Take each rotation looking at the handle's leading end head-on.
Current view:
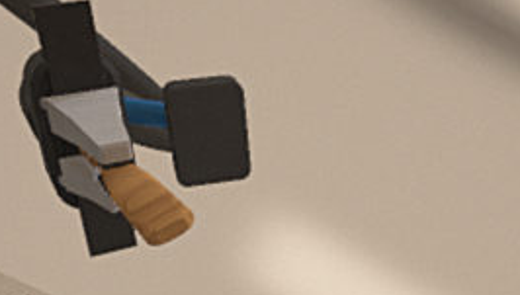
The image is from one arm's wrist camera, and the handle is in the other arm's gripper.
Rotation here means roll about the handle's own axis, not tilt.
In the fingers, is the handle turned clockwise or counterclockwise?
counterclockwise
